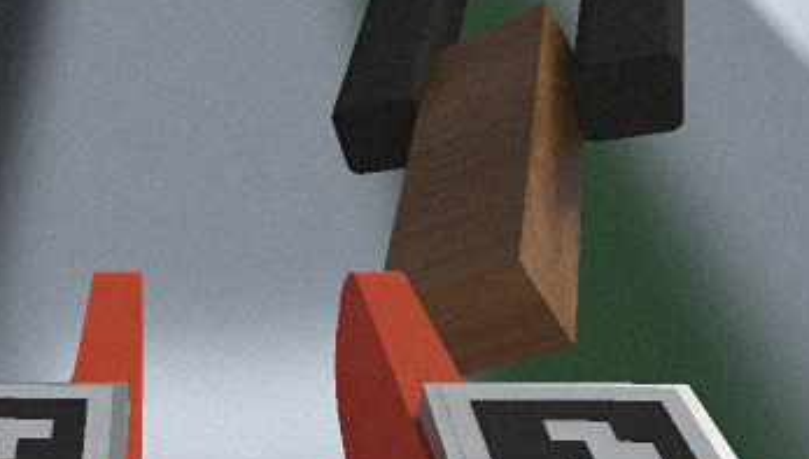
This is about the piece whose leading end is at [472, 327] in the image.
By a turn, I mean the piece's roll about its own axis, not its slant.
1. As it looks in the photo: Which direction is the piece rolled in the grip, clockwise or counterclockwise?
Counterclockwise
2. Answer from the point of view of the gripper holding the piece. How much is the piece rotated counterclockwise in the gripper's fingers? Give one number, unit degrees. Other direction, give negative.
-16.3
